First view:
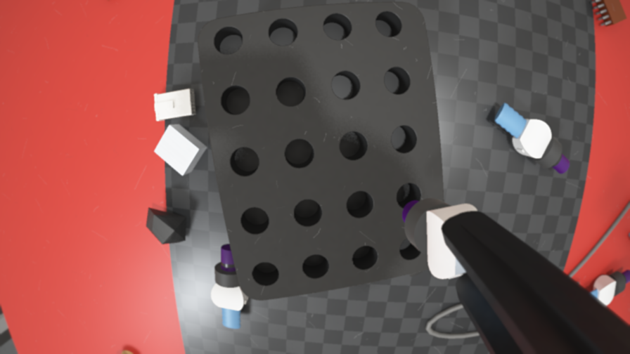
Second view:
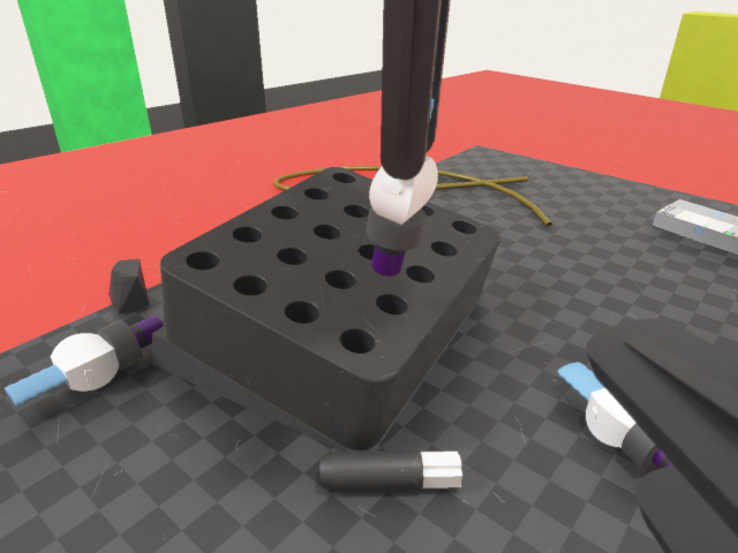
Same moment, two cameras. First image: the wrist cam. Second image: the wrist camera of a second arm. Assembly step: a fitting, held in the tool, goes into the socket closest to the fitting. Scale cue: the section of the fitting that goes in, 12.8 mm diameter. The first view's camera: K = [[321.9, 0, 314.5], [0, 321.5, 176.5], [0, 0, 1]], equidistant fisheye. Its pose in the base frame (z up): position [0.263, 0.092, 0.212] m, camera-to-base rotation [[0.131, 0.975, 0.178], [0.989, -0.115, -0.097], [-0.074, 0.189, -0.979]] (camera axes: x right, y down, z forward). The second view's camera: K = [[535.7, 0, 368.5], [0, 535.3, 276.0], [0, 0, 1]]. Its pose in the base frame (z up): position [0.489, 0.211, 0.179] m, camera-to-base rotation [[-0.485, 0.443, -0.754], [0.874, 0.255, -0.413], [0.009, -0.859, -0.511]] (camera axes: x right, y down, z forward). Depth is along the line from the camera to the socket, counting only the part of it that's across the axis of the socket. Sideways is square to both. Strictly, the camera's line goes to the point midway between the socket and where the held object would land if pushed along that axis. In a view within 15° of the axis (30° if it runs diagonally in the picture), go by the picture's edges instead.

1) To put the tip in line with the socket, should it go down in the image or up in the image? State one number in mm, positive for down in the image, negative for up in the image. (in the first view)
-5.9
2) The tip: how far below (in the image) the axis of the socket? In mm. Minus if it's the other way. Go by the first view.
5.9
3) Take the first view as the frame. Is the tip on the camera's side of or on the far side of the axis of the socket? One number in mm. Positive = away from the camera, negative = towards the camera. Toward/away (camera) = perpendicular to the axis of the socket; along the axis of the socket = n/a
-2.3
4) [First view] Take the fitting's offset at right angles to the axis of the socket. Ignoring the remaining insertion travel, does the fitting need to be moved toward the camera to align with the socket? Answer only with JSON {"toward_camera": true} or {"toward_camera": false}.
{"toward_camera": false}
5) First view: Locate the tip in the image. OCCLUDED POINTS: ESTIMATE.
(413, 213)
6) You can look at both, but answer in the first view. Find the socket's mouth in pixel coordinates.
(409, 196)
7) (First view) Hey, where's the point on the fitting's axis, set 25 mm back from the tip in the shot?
(436, 229)
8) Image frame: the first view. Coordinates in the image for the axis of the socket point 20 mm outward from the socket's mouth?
(424, 205)
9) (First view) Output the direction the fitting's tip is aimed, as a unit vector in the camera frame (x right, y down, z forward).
[-0.10, -0.17, 0.98]
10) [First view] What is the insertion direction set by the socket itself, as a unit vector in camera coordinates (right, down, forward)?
[-0.10, -0.17, 0.98]
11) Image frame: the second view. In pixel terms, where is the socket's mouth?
(392, 303)
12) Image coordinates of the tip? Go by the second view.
(386, 267)
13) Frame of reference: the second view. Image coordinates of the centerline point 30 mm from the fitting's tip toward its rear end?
(400, 206)
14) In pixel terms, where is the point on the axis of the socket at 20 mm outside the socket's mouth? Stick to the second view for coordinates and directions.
(401, 267)
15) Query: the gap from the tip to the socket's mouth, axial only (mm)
18.8 mm
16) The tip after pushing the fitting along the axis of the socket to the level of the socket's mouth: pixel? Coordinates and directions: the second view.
(378, 302)
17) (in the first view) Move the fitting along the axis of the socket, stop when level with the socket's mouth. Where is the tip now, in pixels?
(400, 203)
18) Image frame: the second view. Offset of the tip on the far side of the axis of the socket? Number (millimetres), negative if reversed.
-1.1
